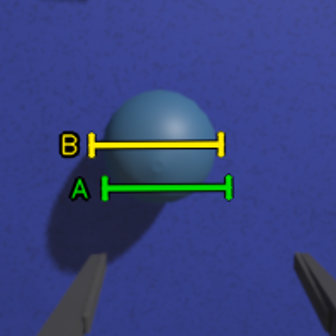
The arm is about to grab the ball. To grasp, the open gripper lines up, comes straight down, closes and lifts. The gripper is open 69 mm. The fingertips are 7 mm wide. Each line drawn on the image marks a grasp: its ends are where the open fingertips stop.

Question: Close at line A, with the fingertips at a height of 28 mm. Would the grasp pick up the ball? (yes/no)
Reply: no
